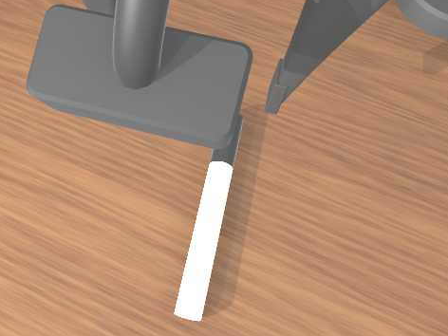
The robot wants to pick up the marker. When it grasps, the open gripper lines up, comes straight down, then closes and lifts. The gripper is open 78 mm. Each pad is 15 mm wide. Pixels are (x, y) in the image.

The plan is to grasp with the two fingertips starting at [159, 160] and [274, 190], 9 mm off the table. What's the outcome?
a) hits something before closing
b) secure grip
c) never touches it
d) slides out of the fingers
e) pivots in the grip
b
